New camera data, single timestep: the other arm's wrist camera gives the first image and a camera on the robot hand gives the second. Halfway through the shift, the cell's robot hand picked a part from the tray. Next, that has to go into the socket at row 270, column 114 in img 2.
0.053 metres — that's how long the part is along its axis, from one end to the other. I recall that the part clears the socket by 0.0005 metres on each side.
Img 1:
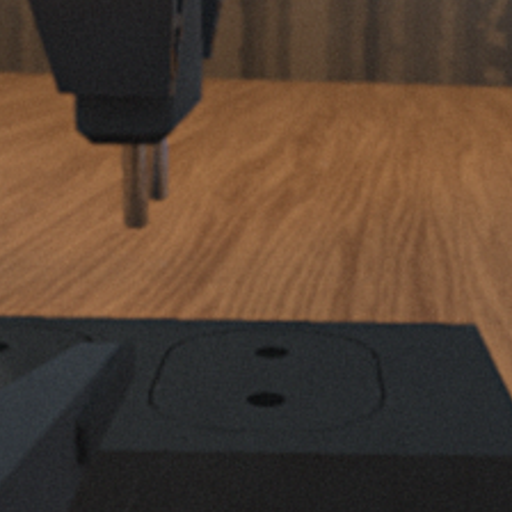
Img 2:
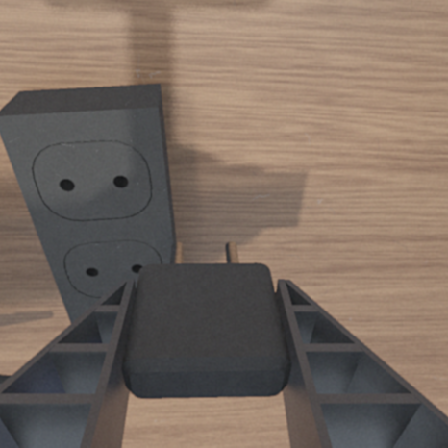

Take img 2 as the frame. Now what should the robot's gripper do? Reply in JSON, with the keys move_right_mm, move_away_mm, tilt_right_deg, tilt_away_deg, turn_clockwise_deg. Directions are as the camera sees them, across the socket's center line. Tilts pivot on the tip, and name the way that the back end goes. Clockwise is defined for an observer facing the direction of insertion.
{"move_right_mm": -33.7, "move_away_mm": 29.1, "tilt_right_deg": 3, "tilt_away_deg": 1, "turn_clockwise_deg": -2}
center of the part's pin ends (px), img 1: (147, 211)
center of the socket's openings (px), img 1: (269, 374)
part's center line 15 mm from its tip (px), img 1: (145, 129)
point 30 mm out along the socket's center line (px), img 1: (272, 169)
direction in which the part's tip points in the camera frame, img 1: [0.00, 0.99, 0.16]
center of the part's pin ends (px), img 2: (204, 245)
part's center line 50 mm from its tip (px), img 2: (206, 375)
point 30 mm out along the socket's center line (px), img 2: (104, 329)
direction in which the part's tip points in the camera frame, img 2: [-0.02, -0.57, 0.82]
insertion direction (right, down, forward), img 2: [-0.07, -0.58, 0.81]
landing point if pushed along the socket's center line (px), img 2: (201, 219)
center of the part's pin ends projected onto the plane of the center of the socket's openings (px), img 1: (146, 297)
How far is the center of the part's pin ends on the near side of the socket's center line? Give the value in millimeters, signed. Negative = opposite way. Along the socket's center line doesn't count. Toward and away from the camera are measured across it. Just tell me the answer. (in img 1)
-40
